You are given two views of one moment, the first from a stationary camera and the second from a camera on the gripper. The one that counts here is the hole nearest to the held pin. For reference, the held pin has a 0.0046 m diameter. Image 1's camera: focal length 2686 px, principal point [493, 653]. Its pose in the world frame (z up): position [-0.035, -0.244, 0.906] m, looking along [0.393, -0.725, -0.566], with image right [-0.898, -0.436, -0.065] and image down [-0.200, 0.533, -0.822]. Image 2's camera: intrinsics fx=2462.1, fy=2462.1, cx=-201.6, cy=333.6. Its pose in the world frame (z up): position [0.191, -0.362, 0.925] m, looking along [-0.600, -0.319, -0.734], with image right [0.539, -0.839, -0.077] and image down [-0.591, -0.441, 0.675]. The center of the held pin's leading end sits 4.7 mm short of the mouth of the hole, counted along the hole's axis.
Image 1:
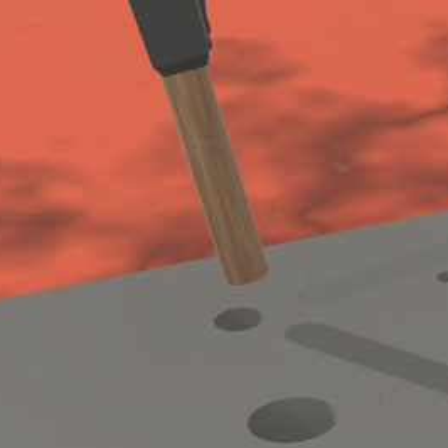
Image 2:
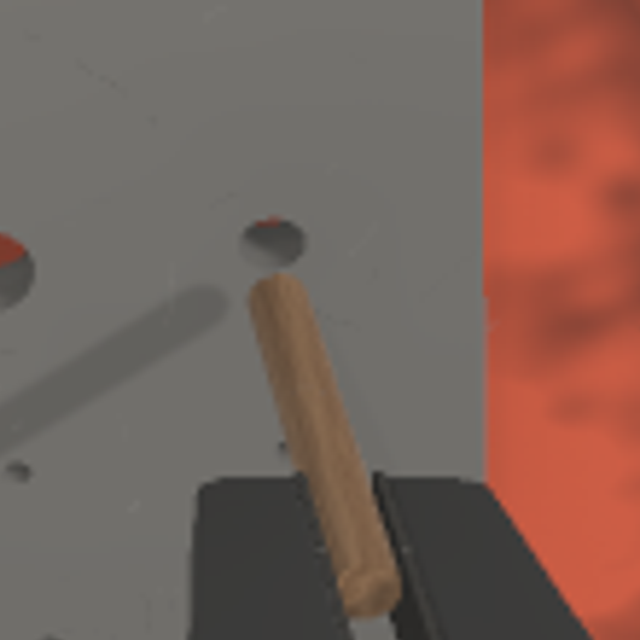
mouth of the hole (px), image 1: [238, 319]
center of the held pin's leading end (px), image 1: [247, 275]
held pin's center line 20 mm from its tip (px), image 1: [189, 88]
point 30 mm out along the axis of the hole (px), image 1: [201, 37]
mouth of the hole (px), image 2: [272, 244]
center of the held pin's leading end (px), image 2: [277, 299]
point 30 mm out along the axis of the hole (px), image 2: [300, 535]
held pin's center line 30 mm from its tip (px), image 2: [352, 548]
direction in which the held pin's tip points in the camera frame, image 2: [0.00, -0.55, 0.84]
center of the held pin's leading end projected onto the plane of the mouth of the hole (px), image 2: [273, 259]
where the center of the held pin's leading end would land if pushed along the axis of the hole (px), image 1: [252, 316]

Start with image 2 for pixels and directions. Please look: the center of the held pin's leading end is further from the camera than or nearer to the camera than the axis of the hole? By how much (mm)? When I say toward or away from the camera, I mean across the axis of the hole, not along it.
further, 1.4 mm

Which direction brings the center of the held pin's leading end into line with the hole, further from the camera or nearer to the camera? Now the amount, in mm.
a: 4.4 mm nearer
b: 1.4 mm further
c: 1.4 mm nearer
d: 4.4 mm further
c

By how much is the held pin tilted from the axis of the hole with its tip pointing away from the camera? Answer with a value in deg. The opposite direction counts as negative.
8.5

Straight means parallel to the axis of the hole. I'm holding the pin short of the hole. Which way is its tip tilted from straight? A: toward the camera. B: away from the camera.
B

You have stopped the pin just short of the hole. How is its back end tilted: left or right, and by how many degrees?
Right, 6.2°
